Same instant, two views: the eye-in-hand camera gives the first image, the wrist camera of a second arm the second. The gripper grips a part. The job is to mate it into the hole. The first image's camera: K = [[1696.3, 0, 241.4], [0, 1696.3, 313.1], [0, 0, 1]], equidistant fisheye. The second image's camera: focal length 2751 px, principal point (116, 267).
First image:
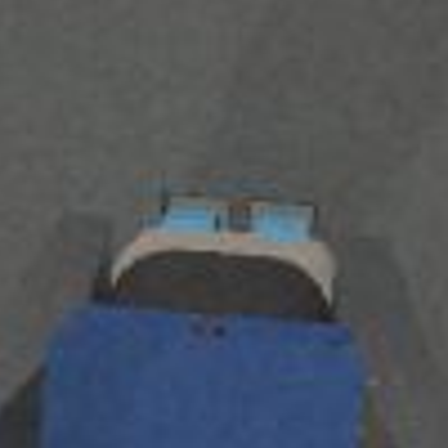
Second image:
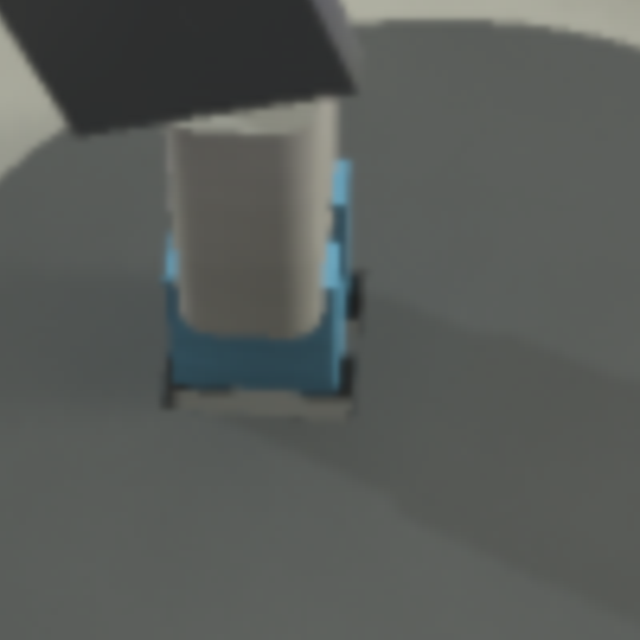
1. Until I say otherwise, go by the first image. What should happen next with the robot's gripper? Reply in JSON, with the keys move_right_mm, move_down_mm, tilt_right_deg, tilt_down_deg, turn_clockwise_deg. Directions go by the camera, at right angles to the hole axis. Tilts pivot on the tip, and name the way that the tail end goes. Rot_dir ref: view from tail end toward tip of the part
{"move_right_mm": 0.0, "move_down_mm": -0.1, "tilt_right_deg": 0, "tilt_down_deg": 0, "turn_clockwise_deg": 0}
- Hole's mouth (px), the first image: (234, 274)
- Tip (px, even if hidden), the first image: (233, 277)
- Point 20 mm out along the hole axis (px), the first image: (228, 299)
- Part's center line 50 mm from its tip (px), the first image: (215, 353)
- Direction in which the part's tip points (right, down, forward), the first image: [0.02, -0.14, 0.99]
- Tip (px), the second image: (262, 328)
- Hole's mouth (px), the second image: (265, 338)
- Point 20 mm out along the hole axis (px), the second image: (258, 187)
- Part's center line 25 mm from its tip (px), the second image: (253, 134)
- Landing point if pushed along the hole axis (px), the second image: (263, 338)
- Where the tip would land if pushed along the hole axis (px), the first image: (234, 276)
